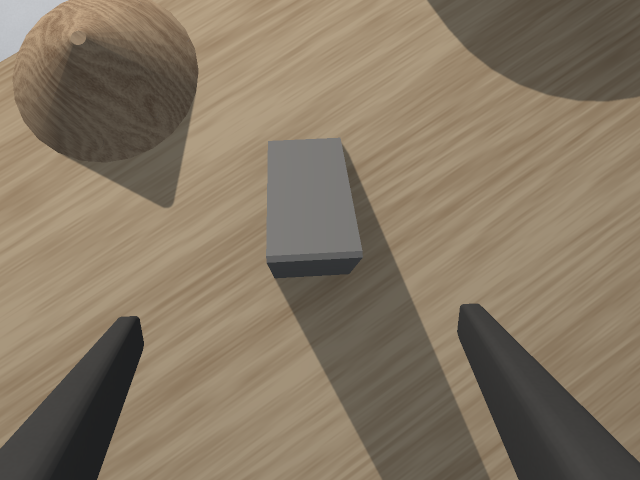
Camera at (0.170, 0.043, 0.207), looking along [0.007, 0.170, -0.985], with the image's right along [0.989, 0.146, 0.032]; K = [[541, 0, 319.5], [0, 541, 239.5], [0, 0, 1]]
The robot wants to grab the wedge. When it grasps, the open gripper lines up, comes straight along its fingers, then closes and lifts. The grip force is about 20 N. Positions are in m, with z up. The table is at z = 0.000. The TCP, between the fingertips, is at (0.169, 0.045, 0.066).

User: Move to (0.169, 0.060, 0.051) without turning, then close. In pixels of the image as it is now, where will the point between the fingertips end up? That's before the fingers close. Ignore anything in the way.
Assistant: (309, 273)

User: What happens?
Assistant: The fingers miss it, and close on air.
